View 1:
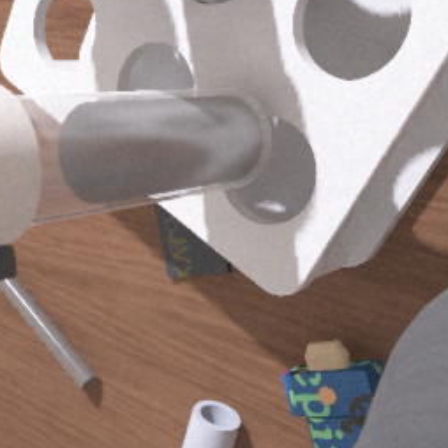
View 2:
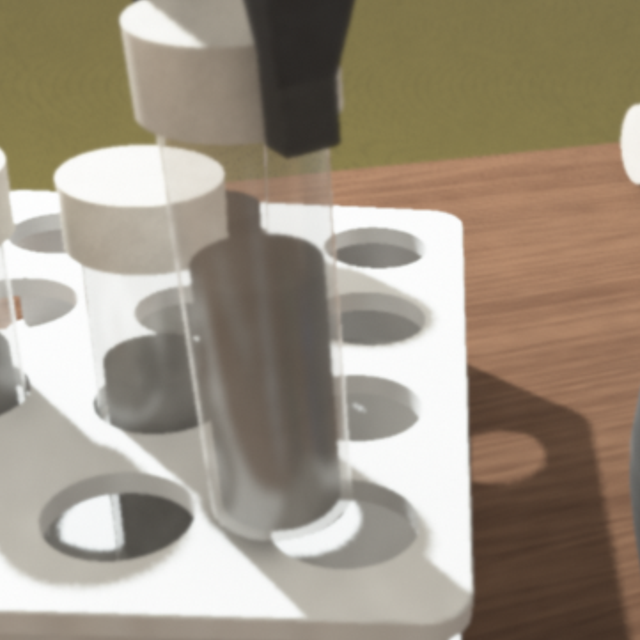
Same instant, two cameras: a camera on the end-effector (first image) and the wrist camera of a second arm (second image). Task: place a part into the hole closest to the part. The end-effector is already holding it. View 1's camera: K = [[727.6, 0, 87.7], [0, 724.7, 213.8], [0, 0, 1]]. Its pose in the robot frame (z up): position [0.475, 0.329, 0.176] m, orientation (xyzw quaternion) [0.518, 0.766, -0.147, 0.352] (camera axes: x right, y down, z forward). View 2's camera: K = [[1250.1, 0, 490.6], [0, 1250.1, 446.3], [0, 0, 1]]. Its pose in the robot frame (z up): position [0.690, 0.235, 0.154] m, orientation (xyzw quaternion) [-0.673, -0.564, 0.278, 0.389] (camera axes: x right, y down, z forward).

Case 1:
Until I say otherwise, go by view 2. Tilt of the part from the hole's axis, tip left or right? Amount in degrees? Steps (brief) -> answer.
Tip at [282, 501]
50 mm back along its center line: [253, 228]
If it were straight, that would be at [274, 223]
The difference has a component of 20.4 px left
At about 6.97 px/mm, that's 20.4 / 6.97 = 2.9 mm
Its tail end leans asin(2.9 / 50) = 3° that way, so its tip points right
=> Right, 3°

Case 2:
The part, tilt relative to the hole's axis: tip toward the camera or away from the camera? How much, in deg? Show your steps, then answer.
If it were straight, the part would be seen about 54° from end-on
It's seen about 53° from end-on
Its tail end leans 54 - 53 = 1° toward the camera, so its tip points away from the camera
=> Away, 1°

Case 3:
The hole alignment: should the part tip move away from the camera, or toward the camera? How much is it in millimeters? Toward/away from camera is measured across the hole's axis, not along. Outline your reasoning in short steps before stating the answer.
View 2: tip at [282, 501], hole at [344, 522]
View 1: tip at [231, 138], hole at [265, 170]
Let g be the gap along the axis, d the offset away from view 2's camera, and s the offset to the right in view 2
s ≈ -10.3 mm
In view 2 it looks 3.5 mm out along the axis: 0.8 g + 0.6 d + 0.02 s = 3.5
In view 1 it looks 6.3 mm out along the axis: 0.51 g - 0.52 d - 0.69 s = 6.3
Solving: g = 2.0 mm, d = 3.5 mm
=> Toward, 3.5 mm
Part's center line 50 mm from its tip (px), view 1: [69, 155]
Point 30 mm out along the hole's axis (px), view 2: [345, 366]
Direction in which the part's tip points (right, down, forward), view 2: [-0.01, 0.82, 0.57]
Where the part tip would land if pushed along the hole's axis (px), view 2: [283, 511]
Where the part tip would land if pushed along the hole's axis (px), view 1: [236, 137]
